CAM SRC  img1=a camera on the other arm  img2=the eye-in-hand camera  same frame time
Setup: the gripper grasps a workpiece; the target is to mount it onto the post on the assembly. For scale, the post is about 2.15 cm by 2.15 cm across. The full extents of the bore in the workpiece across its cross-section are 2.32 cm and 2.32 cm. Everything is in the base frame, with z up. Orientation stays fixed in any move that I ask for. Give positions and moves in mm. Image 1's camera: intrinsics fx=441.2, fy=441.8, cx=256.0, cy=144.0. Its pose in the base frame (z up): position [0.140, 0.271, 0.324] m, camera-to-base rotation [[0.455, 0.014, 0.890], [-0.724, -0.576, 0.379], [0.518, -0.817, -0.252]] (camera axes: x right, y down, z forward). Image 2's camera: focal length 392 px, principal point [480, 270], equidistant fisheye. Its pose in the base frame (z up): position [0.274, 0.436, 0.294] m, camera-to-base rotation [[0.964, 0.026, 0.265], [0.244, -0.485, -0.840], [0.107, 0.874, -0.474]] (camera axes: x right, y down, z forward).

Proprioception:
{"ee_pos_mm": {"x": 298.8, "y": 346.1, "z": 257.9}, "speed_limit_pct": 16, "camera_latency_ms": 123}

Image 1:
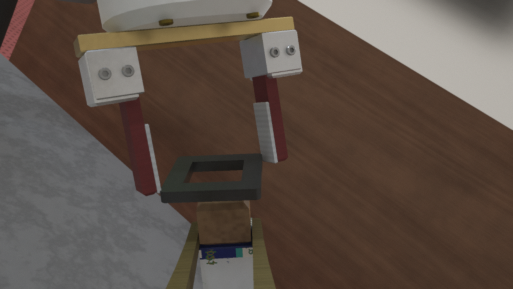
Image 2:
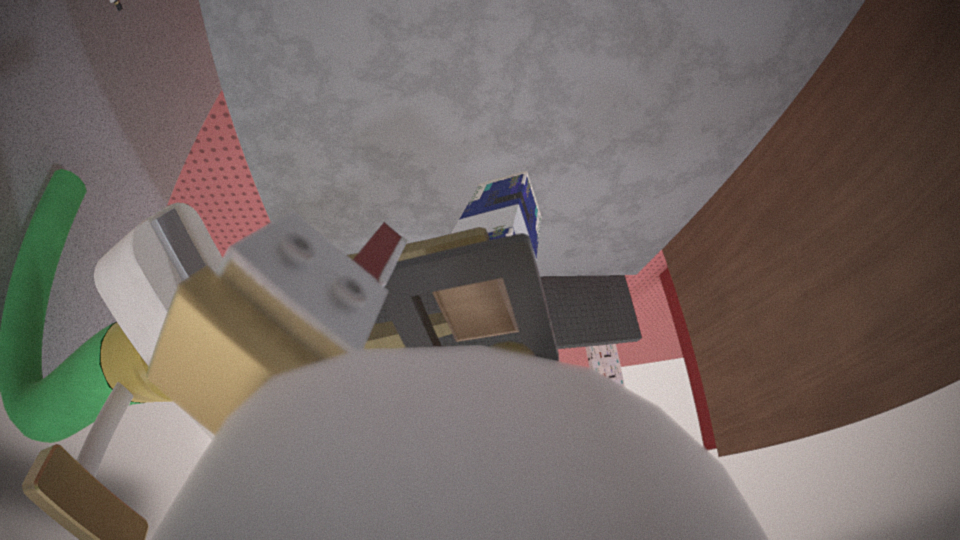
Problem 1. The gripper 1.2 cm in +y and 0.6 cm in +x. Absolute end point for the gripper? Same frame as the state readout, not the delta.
{"x": 304.8, "y": 358.1, "z": 257.9}
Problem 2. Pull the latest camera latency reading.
123 ms
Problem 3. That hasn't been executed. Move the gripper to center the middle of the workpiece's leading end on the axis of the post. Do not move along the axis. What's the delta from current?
{"x": 0.4, "y": -2.5, "z": 1.4}
